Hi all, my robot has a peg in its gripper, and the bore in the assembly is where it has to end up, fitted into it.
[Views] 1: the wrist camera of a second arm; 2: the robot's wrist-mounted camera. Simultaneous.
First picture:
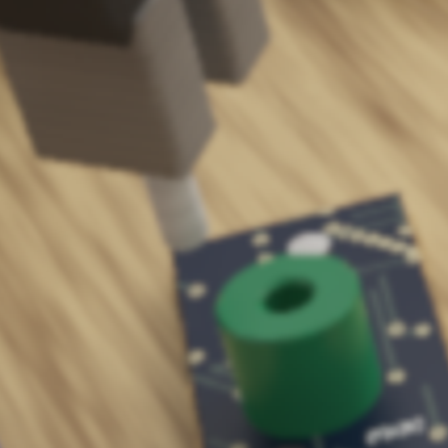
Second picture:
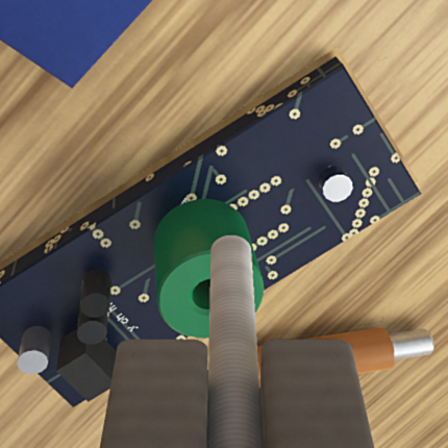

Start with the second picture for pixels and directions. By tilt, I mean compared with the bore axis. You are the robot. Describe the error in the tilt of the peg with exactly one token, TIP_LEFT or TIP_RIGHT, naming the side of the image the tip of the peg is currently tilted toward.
TIP_RIGHT

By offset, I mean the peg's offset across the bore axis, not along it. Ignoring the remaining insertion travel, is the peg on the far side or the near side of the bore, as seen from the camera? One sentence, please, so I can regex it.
It is on the near side.

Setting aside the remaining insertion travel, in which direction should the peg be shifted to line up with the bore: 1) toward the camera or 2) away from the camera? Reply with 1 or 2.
2

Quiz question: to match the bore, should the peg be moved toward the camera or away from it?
Away from it

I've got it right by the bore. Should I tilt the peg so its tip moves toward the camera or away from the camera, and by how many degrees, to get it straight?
Tip away from the camera, 3°

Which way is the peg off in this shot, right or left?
It's off to the right.

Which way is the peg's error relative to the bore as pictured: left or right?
Right

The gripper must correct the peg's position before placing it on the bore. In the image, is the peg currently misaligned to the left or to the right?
To the right
